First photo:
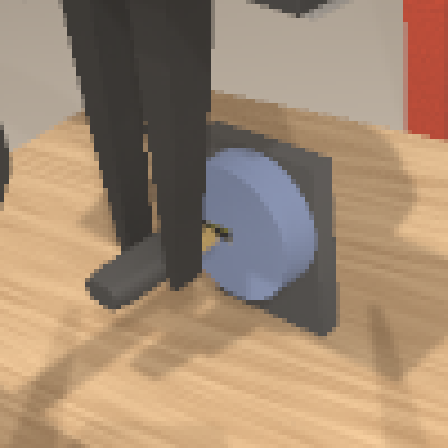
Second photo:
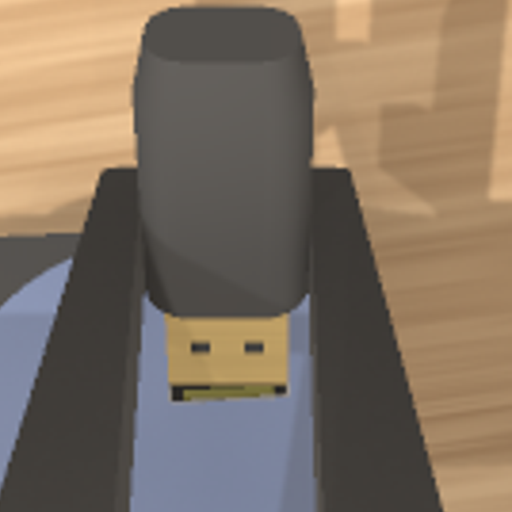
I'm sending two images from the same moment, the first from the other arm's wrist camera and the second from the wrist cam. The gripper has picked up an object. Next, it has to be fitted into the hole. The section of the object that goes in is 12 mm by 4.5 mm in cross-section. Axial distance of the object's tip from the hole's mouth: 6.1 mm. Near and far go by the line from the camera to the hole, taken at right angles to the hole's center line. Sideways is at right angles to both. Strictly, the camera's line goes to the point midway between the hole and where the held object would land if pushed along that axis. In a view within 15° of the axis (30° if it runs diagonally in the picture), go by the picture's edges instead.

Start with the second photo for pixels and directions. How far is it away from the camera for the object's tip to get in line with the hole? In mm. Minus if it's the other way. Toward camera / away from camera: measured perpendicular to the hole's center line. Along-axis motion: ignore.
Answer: 3.5
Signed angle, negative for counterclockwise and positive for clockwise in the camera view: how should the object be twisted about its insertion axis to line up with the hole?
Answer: -4°
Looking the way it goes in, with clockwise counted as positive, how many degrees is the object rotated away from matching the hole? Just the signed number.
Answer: +4
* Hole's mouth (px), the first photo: (217, 231)
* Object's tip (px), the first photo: (202, 230)
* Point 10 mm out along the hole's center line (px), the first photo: (194, 245)
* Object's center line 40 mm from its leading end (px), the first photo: (106, 290)
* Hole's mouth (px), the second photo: (228, 381)
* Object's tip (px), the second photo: (228, 368)
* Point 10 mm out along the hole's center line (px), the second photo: (227, 317)
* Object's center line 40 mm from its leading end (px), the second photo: (222, 57)
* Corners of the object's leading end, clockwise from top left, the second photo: (170, 351), (286, 351), (287, 385), (168, 385)
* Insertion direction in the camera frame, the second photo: [0.00, 0.70, 0.71]
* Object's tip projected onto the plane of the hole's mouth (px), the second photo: (229, 406)
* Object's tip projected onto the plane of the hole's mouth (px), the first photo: (216, 221)
